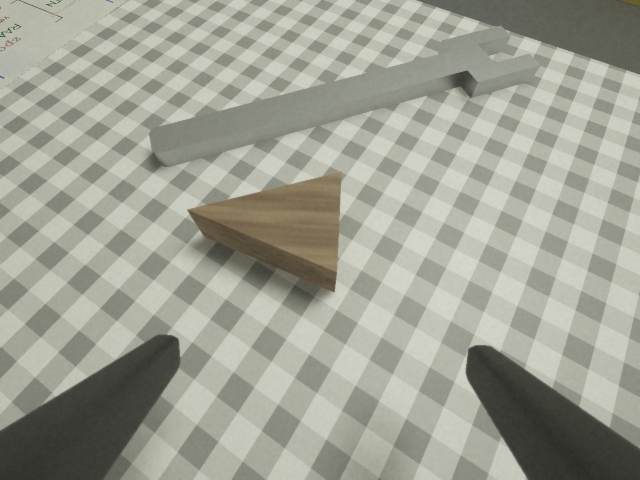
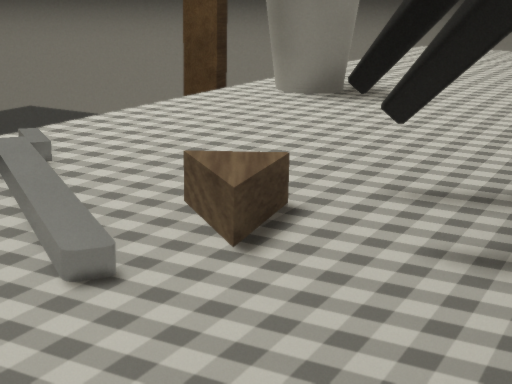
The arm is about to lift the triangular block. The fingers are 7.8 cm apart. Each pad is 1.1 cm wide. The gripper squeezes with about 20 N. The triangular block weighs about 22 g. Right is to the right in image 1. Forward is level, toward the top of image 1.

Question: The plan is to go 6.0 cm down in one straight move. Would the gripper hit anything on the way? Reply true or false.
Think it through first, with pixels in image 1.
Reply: Path of the gripper's tip: (322, 356) to (321, 378)
Height above the table: 4.9 cm to -1.1 cm
After 4.7 cm, a finger hits the table at (423, 388).
Answer: true
